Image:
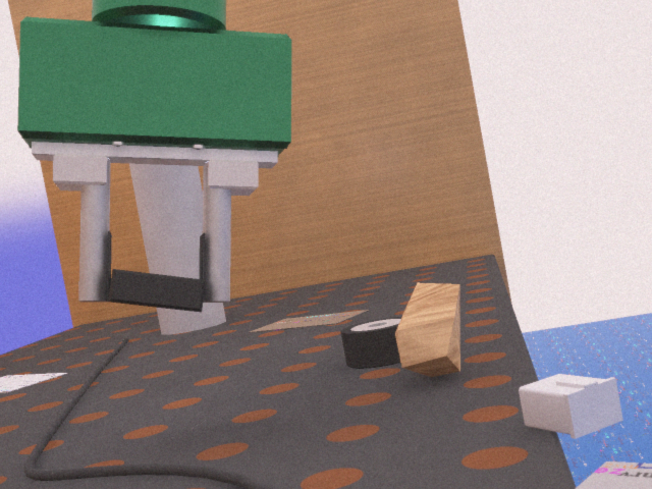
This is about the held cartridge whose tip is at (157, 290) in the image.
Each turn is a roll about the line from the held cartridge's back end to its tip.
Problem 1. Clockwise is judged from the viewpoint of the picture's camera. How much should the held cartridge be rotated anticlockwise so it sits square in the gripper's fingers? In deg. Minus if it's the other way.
6.4

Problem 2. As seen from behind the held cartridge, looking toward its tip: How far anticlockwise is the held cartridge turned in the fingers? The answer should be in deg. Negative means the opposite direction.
6.4
